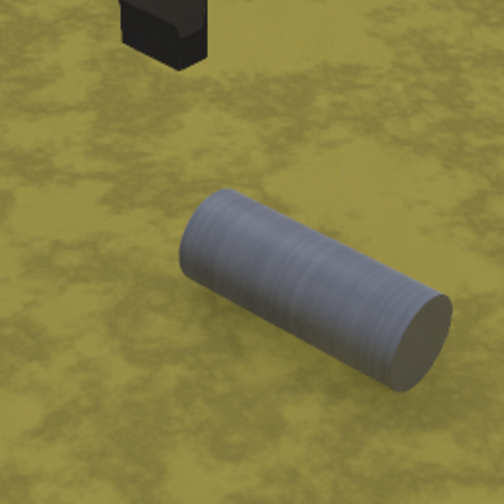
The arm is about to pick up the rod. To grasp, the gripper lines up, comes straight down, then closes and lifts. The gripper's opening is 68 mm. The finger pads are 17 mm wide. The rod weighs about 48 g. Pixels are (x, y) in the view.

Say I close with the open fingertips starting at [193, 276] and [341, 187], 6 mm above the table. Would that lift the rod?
No
